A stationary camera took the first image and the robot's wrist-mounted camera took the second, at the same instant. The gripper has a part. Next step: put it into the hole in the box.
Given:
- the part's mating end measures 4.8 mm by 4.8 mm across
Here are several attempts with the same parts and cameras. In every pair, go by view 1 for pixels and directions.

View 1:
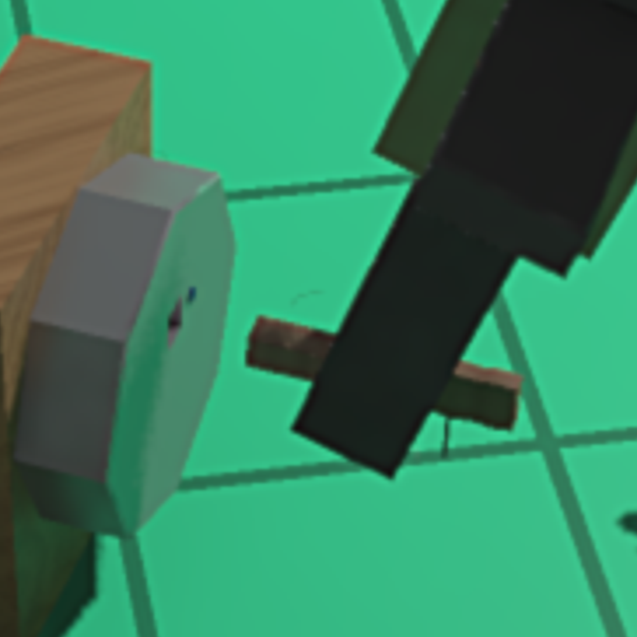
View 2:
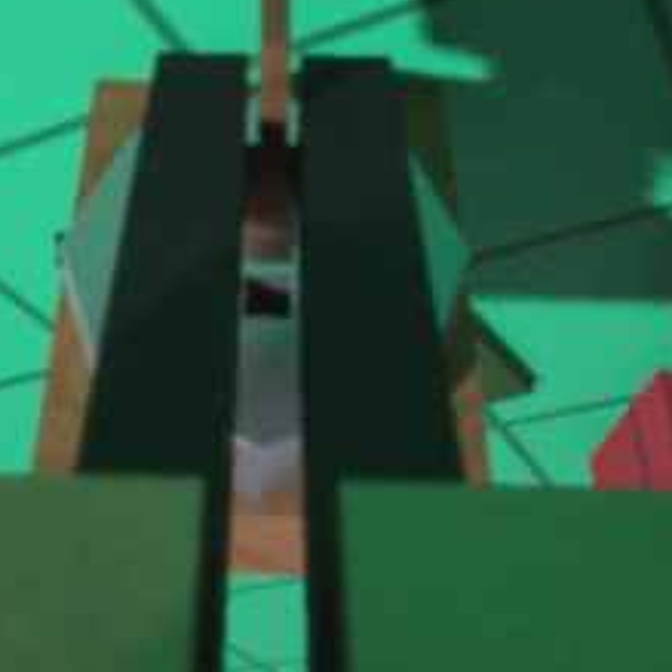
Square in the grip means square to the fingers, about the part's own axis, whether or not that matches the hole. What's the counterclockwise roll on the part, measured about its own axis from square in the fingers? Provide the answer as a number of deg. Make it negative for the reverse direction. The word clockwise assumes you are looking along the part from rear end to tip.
0

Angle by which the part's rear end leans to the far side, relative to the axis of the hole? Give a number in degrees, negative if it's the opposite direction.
0

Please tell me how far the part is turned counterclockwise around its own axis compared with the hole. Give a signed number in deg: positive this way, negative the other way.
0

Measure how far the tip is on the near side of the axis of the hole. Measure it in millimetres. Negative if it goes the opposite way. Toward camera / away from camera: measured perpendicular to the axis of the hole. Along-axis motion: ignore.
0.0

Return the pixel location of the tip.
(251, 340)

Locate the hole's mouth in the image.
(175, 322)

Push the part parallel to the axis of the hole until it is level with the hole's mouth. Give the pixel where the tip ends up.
(175, 322)

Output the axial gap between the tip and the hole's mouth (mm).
9.8

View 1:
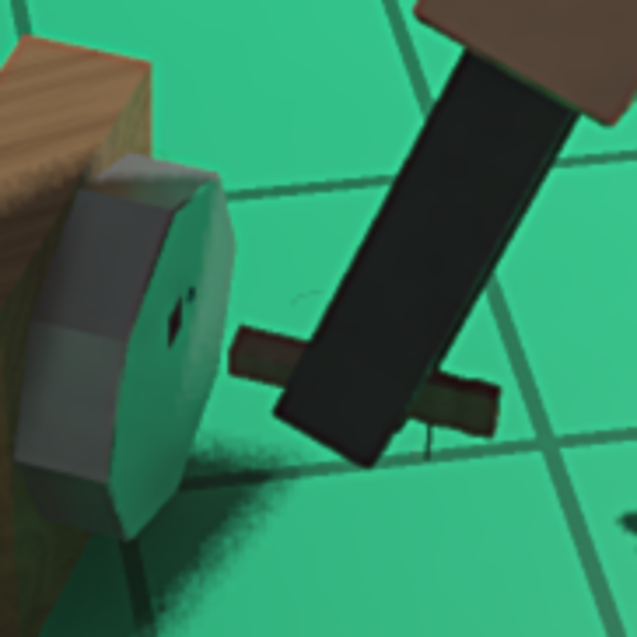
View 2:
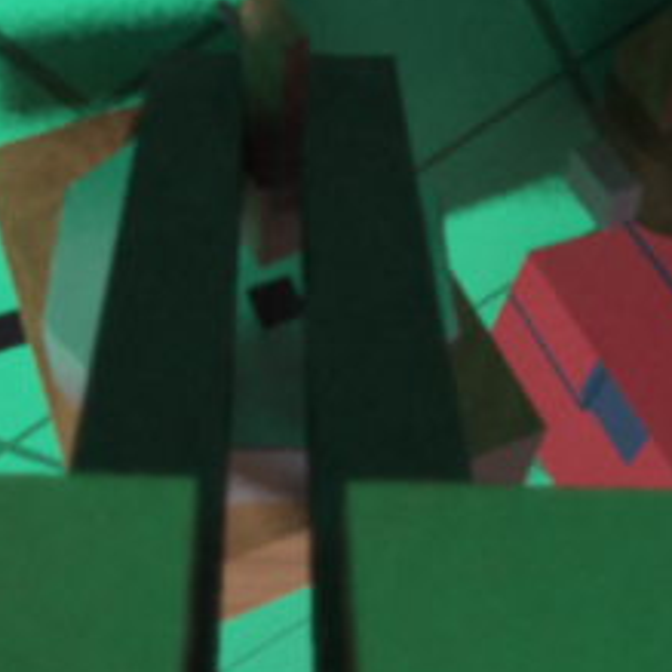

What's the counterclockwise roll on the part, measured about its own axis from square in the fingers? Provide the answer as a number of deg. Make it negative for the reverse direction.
28

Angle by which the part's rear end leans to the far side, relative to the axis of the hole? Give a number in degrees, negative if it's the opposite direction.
0

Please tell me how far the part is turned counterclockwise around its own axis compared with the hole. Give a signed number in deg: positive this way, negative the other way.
4

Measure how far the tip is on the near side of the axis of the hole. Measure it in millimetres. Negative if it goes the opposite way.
-1.5

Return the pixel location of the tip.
(233, 349)

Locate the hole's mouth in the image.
(175, 322)

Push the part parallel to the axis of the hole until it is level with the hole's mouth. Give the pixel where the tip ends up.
(175, 335)

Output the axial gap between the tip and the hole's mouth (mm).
7.6

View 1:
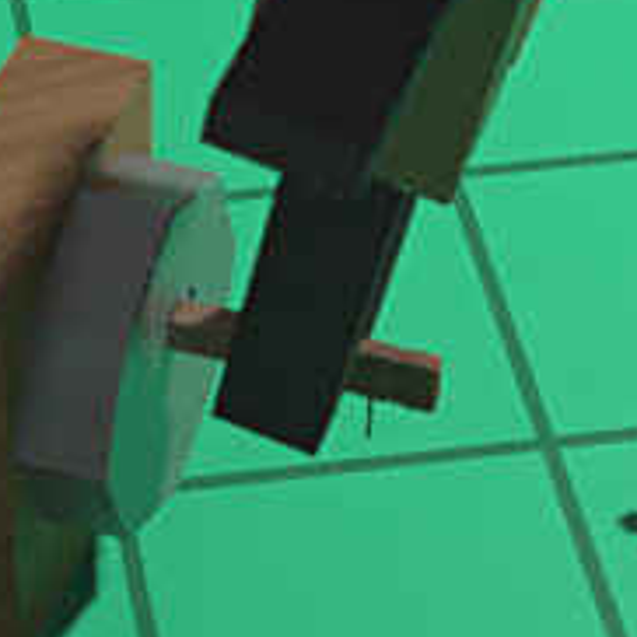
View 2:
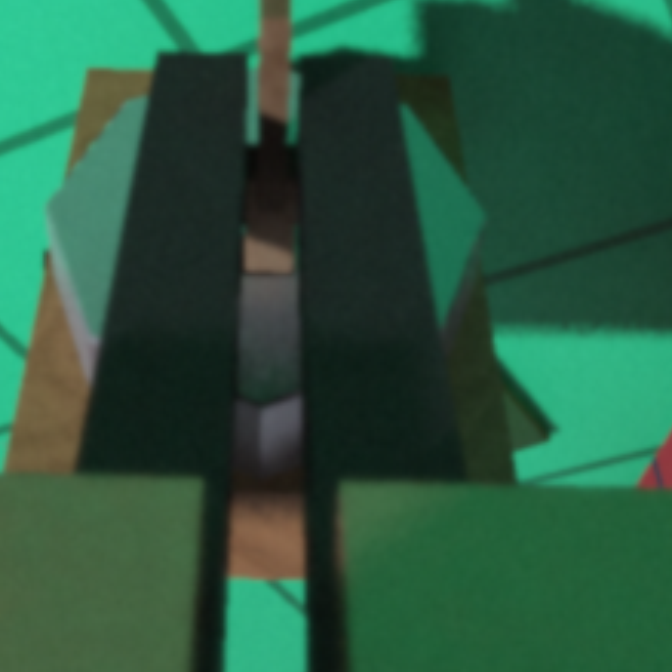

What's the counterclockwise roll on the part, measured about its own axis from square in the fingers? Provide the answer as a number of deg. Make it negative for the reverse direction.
0

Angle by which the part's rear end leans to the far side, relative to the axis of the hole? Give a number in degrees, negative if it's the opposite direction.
0

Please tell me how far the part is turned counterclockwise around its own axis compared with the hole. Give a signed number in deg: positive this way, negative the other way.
0

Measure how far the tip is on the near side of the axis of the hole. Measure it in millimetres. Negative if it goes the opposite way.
0.1

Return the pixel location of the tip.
(176, 323)

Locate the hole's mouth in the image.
(175, 322)

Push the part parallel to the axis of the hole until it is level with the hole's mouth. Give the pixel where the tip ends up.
(174, 323)

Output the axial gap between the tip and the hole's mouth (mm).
0.2

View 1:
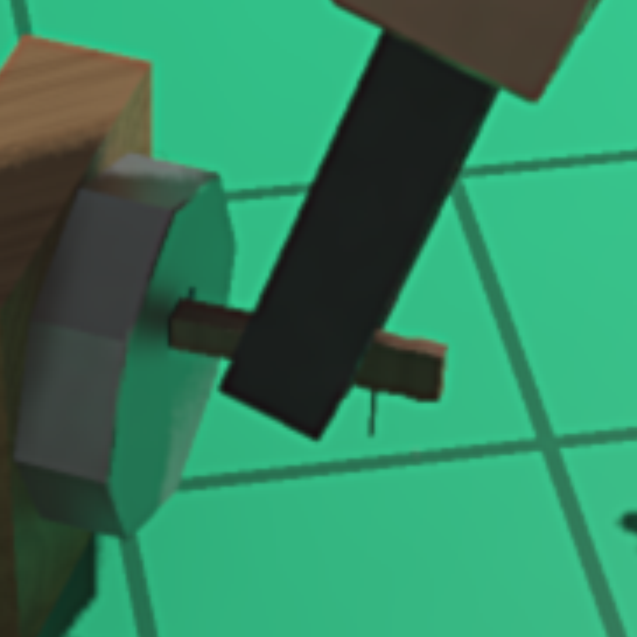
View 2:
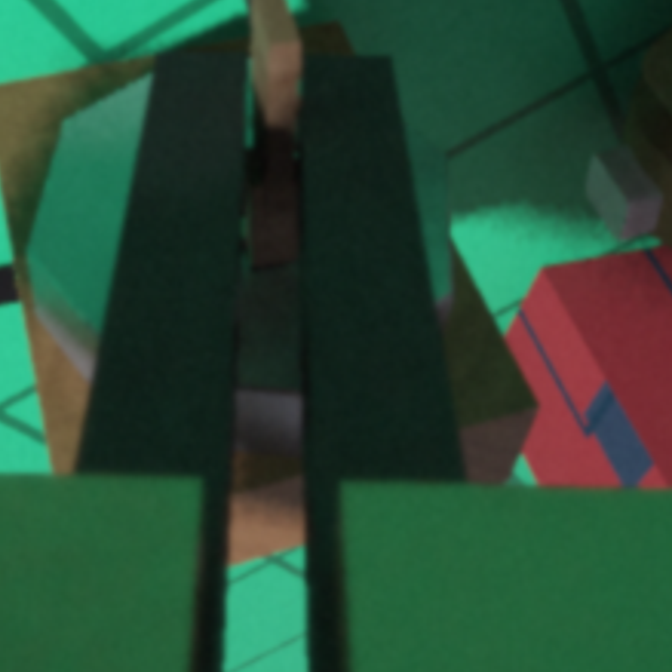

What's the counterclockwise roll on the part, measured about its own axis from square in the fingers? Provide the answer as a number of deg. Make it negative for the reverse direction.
12

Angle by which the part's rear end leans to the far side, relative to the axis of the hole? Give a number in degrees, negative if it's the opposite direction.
1

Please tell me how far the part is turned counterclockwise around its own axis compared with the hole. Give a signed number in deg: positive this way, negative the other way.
-6

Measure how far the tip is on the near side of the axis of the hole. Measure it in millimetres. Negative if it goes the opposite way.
0.1

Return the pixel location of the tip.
(177, 323)

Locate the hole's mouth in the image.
(175, 322)

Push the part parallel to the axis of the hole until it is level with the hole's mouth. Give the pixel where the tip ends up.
(174, 322)

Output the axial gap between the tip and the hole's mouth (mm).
0.3

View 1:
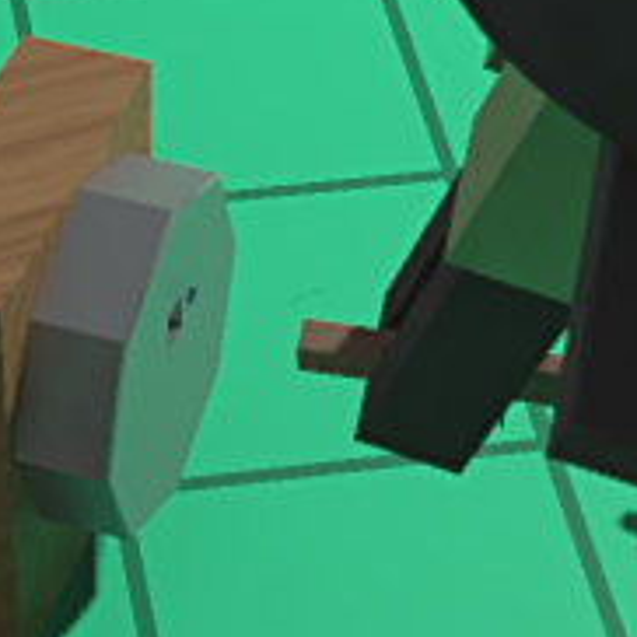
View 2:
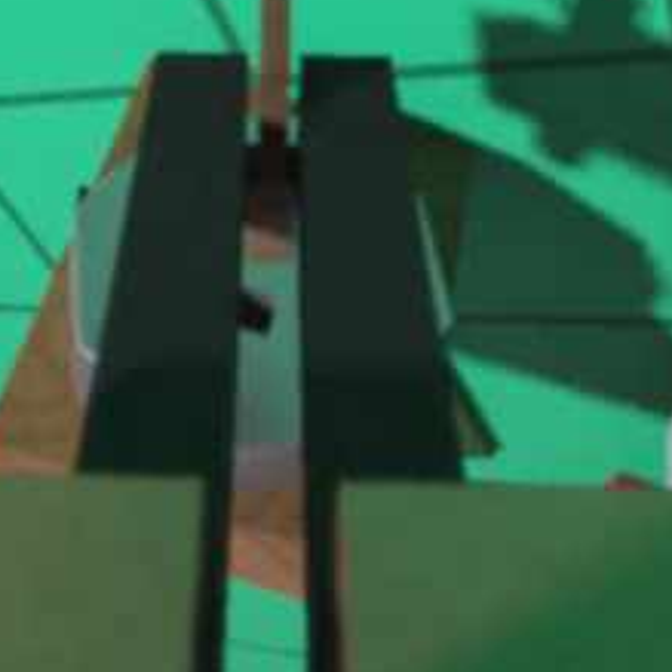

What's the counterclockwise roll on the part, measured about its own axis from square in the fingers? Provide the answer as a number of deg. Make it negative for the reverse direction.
0

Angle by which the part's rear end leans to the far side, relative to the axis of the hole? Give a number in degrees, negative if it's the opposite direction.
6

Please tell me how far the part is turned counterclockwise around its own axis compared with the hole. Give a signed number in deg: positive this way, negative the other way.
13

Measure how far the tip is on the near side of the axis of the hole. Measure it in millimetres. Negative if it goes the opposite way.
1.0

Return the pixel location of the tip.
(300, 344)

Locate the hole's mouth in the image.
(175, 322)

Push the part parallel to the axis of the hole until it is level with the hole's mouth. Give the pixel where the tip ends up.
(174, 314)

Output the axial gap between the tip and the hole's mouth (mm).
16.0
